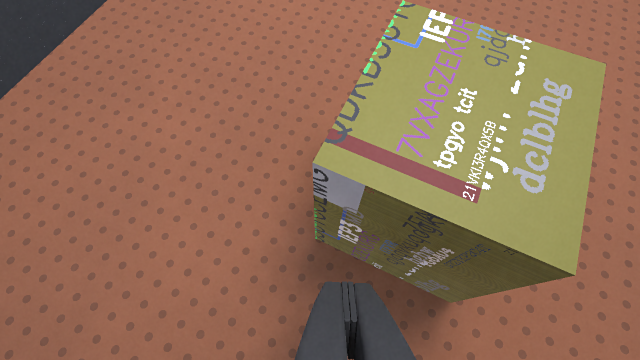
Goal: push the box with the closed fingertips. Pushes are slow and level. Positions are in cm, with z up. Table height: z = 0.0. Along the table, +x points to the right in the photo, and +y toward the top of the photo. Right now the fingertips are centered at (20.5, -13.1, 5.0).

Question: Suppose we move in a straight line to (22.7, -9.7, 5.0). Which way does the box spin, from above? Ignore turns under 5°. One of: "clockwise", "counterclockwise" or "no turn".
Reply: no turn

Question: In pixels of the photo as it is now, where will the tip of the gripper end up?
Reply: (394, 214)
